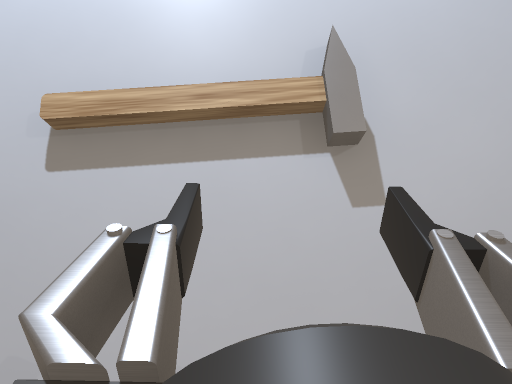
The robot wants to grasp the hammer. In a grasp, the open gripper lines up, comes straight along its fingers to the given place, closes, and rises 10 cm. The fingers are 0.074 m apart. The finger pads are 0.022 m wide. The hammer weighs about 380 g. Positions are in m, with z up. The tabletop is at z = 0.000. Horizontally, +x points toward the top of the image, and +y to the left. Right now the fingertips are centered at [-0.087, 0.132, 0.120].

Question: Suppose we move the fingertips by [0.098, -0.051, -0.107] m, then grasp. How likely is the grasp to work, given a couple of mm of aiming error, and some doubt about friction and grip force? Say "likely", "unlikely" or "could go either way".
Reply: likely
